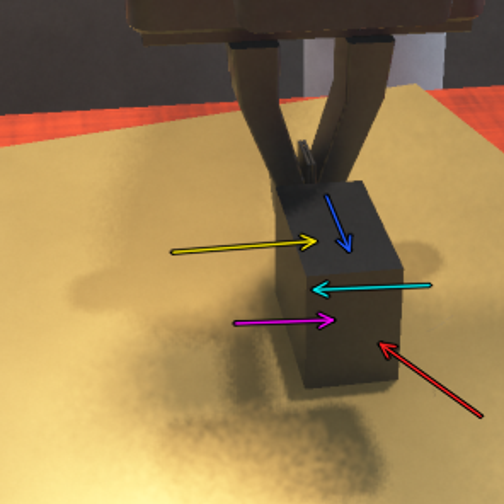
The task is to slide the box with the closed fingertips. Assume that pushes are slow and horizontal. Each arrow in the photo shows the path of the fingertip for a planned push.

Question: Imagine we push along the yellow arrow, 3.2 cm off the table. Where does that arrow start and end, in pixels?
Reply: From (172, 252) to (315, 241)

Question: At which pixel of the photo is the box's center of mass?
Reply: (334, 280)

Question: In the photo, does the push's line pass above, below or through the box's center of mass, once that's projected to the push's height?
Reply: Above it

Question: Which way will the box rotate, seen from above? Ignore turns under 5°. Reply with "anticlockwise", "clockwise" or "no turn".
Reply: clockwise
